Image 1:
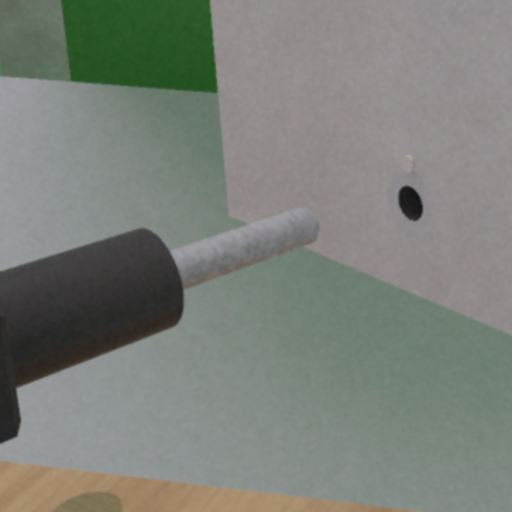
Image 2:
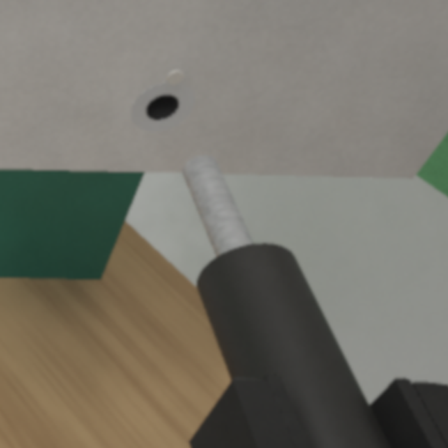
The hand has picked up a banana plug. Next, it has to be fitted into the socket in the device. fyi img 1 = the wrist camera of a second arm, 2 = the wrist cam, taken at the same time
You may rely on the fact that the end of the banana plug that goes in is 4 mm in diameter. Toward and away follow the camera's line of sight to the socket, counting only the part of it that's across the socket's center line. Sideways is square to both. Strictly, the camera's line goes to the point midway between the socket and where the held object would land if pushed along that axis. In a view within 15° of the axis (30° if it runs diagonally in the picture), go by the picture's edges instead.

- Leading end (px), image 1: [311, 223]
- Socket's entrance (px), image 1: [410, 203]
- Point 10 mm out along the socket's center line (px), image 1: [342, 229]
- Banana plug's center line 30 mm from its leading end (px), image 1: [25, 323]
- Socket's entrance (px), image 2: [162, 107]
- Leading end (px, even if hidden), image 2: [198, 164]
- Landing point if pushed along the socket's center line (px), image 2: [168, 95]
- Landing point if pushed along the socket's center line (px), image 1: [411, 187]
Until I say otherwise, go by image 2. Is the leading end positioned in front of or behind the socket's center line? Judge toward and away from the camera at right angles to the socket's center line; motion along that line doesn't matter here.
In front
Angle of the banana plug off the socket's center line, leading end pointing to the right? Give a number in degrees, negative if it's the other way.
0
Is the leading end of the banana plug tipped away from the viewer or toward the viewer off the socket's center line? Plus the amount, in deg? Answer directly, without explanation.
Away, 1 degree
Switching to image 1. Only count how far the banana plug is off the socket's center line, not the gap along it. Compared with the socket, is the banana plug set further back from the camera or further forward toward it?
Further forward
